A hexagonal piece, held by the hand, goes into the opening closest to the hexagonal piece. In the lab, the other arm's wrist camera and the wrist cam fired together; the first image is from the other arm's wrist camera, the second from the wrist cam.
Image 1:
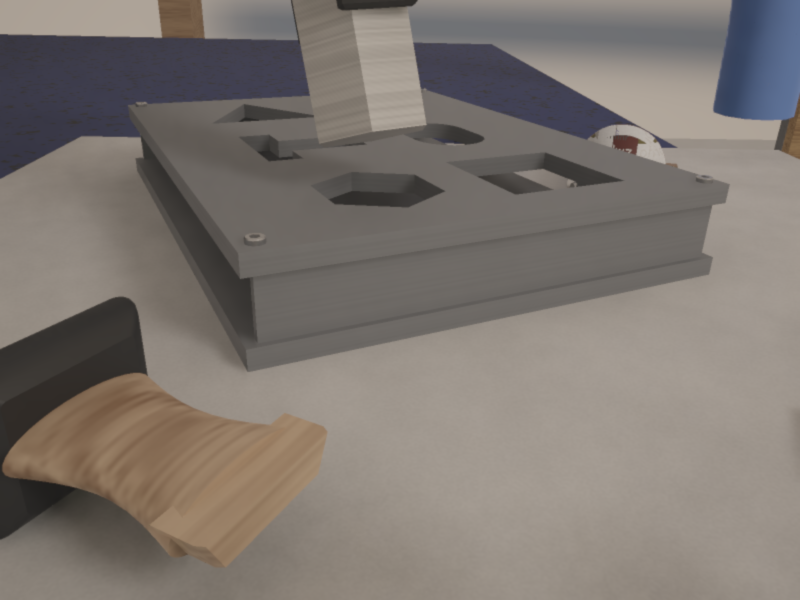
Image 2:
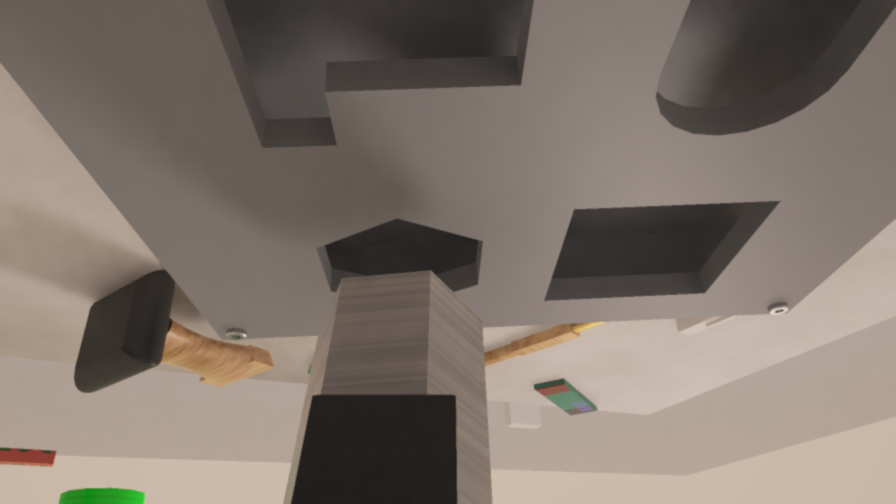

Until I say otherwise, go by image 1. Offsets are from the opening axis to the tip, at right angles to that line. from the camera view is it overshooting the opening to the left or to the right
to the left
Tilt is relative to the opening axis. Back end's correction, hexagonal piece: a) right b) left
a
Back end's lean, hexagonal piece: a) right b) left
b
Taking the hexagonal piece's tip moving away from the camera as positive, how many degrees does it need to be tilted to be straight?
16°
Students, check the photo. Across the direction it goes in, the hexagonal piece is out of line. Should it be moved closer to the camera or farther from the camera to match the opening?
Closer
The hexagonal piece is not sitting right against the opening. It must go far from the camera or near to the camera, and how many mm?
Near to the camera, by 1.2 mm.
